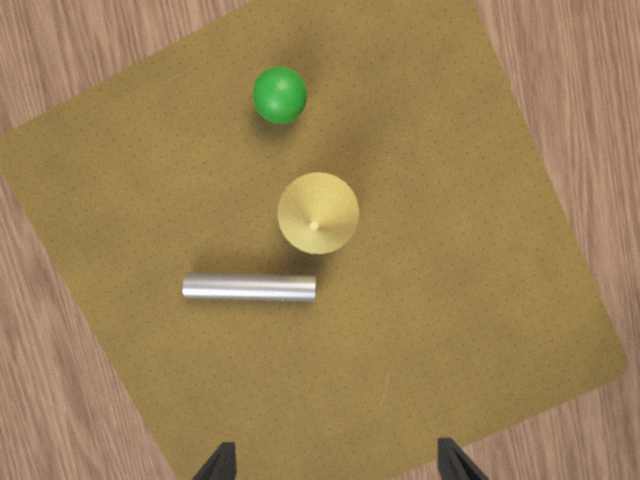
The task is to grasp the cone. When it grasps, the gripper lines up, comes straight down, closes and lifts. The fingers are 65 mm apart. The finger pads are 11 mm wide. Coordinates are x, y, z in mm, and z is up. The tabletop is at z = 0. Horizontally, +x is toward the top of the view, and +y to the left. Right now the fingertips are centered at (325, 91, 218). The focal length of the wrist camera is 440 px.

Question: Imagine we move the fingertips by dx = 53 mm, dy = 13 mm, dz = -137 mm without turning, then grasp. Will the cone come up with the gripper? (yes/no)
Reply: no

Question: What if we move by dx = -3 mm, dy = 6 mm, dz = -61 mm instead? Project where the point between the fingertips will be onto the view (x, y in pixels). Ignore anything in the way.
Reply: (320, 380)

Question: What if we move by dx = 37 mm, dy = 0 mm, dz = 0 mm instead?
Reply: (336, 346)
